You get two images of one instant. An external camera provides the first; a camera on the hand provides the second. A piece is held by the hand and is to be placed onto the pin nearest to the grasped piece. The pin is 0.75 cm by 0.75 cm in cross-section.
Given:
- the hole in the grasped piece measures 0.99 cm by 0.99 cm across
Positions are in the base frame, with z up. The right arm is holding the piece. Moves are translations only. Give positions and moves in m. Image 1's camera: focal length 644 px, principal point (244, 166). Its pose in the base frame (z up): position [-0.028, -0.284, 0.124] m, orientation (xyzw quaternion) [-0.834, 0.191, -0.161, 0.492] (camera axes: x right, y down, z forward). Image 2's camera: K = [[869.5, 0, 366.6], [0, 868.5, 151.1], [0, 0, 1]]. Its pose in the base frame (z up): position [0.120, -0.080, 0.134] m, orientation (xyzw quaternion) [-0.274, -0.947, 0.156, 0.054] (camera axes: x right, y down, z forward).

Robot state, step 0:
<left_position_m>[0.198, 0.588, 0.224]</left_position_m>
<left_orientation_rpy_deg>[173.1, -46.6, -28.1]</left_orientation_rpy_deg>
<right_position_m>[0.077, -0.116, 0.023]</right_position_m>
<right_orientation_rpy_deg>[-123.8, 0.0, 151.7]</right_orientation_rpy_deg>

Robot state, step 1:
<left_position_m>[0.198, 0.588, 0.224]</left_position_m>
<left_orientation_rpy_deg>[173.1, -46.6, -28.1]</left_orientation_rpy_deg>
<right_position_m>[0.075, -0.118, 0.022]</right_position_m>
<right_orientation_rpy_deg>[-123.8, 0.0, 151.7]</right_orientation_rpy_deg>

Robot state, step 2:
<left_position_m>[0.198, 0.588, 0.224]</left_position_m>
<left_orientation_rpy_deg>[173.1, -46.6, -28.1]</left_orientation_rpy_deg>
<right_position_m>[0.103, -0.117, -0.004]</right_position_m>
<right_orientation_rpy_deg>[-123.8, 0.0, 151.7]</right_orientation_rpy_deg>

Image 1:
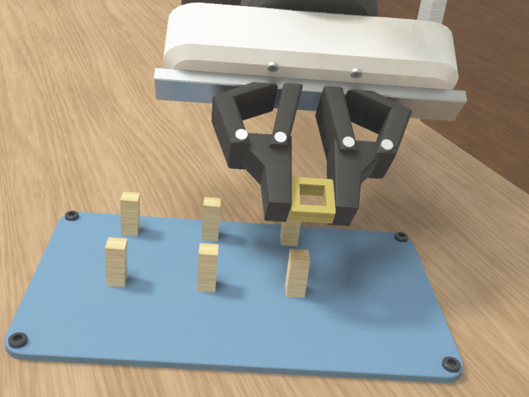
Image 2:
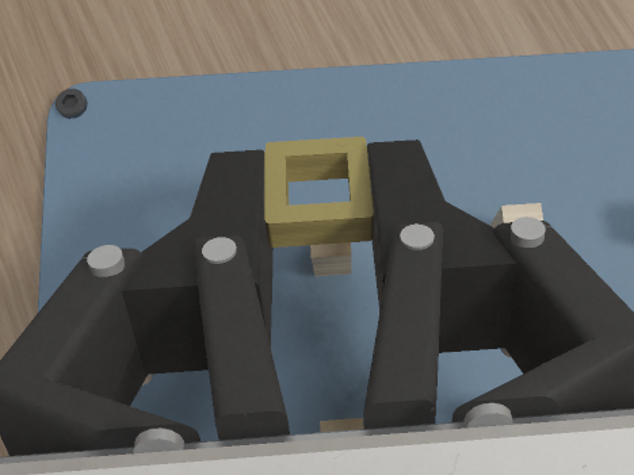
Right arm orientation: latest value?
[-123.8, 0.0, 151.7]
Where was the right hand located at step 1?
[0.075, -0.118, 0.022]
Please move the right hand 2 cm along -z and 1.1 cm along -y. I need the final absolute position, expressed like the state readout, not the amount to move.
[0.103, -0.128, -0.024]
